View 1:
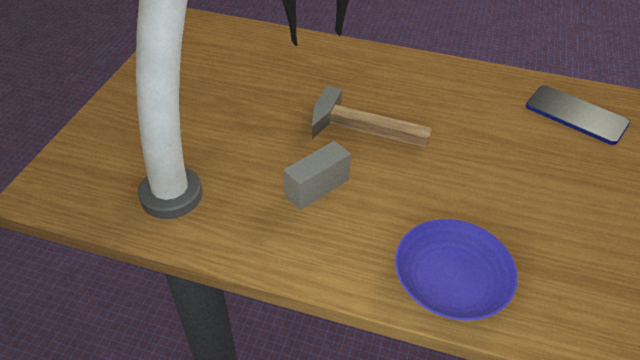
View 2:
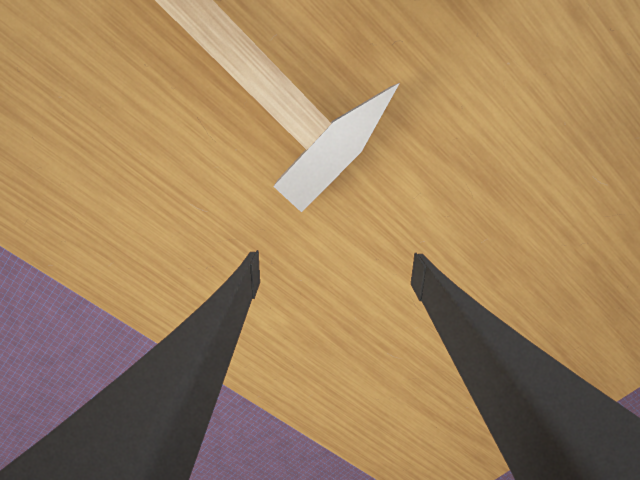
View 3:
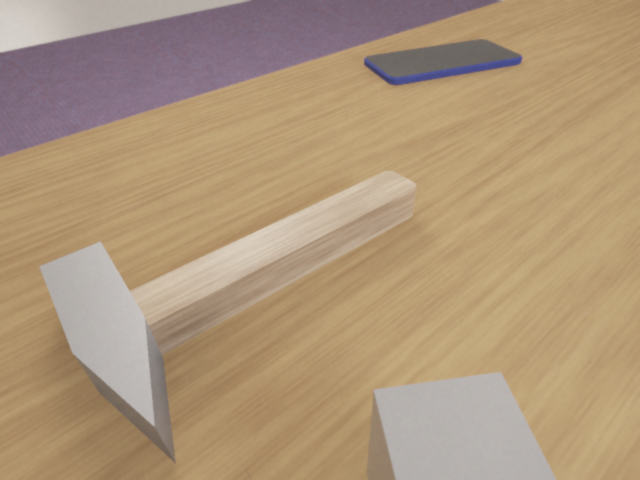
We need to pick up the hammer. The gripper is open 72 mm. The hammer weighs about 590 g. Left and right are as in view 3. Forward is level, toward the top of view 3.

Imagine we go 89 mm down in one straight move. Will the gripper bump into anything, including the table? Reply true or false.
false
